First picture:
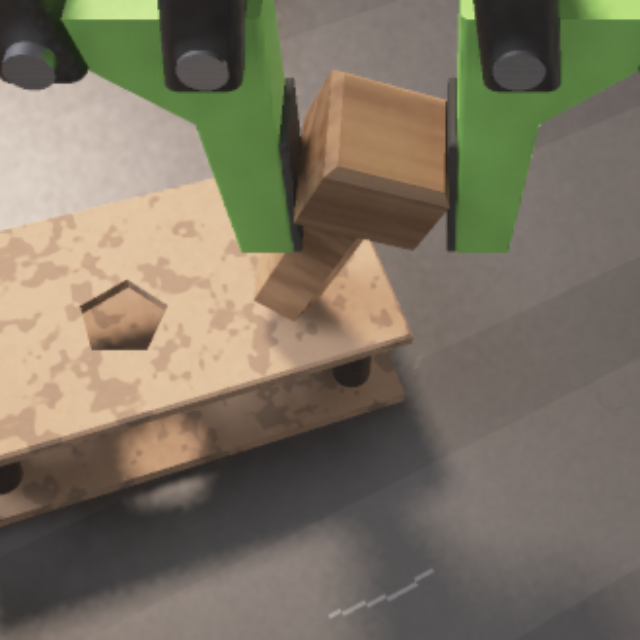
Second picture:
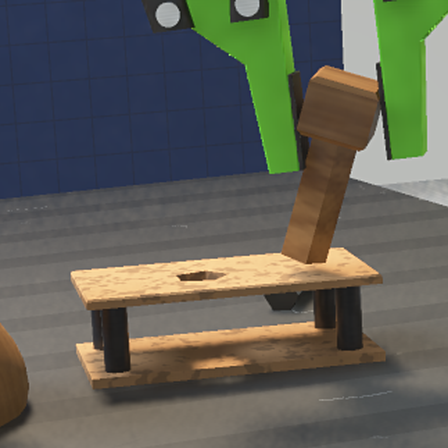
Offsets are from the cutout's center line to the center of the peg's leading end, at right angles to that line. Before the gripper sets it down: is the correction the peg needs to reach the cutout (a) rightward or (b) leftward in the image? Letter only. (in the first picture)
b

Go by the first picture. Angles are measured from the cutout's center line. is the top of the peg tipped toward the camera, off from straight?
yes

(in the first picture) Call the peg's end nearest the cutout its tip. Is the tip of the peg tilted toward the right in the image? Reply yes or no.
no

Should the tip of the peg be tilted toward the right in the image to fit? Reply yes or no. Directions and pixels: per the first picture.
yes

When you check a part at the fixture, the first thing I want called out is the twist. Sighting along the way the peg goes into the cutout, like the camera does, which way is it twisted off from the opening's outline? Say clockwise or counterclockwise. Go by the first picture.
clockwise

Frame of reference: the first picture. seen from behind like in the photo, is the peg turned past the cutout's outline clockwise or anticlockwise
clockwise
